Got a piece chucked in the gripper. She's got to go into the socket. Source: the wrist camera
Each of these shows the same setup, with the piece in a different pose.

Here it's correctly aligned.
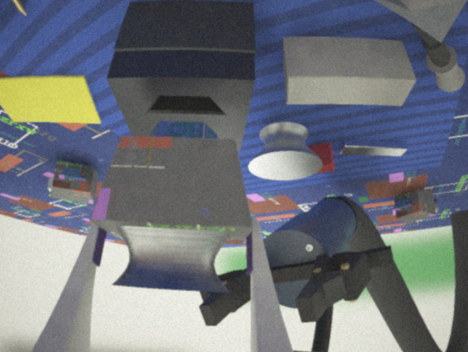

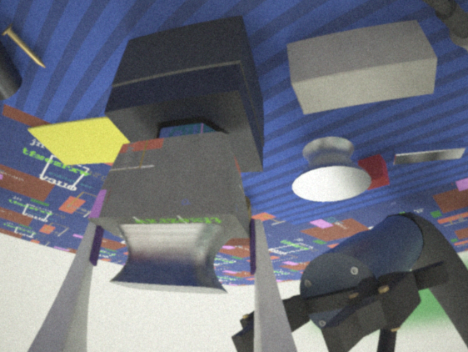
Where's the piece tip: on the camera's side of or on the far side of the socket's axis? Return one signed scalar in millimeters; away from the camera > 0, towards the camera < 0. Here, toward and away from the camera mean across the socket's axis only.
-0.7
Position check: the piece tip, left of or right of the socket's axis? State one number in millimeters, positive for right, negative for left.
0.6
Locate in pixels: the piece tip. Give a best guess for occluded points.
(185, 131)
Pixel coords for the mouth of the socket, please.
(184, 128)

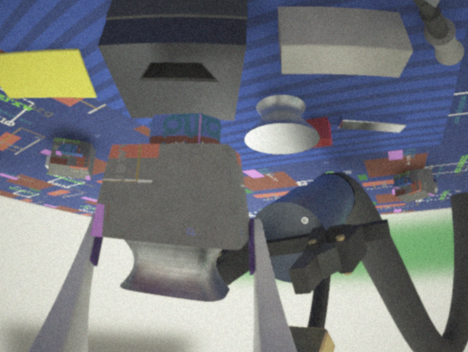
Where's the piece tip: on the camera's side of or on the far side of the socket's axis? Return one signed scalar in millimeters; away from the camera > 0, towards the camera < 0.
-5.6
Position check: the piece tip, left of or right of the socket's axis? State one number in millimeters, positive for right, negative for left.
3.5
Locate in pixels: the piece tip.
(180, 116)
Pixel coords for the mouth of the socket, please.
(176, 72)

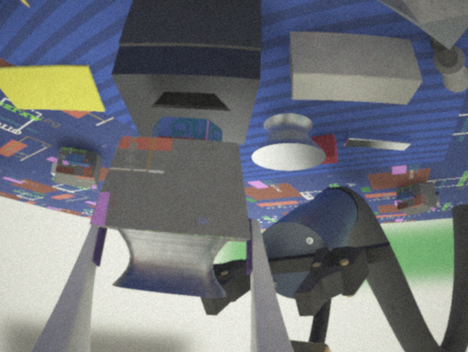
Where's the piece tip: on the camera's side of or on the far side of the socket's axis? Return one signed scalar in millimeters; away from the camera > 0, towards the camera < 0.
-4.5
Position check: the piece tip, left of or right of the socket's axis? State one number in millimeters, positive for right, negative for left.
-0.4
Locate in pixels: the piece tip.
(186, 122)
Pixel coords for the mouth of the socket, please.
(189, 100)

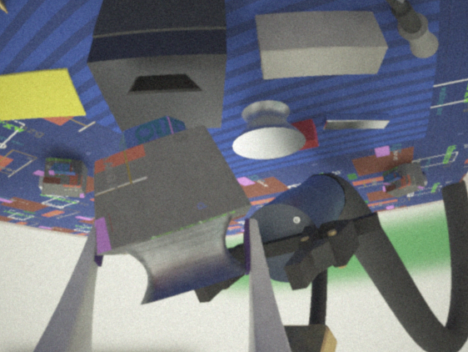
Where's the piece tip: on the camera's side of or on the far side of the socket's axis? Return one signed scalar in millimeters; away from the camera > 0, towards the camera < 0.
-2.8
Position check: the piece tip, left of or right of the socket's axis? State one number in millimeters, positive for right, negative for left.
-4.9
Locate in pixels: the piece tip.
(147, 127)
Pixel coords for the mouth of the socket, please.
(162, 84)

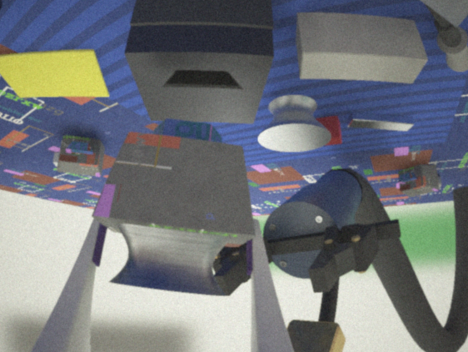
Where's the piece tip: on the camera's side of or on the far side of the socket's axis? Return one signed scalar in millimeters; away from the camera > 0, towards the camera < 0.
2.5
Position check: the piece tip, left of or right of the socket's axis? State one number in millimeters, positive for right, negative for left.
-4.0
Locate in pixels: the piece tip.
(188, 126)
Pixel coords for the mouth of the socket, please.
(202, 79)

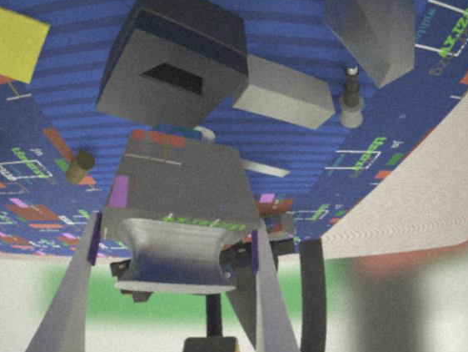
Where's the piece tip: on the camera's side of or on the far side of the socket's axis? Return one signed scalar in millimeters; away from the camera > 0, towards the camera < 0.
1.6
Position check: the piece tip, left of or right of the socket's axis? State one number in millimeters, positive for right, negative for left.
1.7
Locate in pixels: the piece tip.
(178, 133)
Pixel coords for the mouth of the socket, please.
(178, 79)

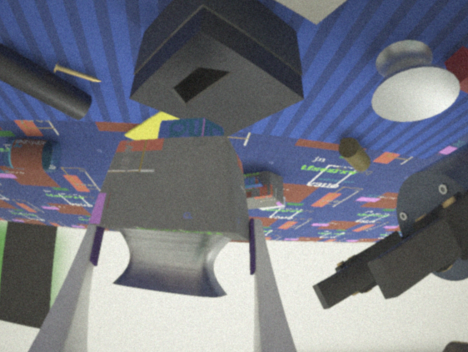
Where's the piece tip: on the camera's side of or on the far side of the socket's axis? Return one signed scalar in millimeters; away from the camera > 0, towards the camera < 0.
-3.6
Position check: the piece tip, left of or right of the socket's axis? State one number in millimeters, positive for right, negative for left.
-2.4
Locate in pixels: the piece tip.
(186, 123)
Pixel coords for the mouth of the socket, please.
(196, 85)
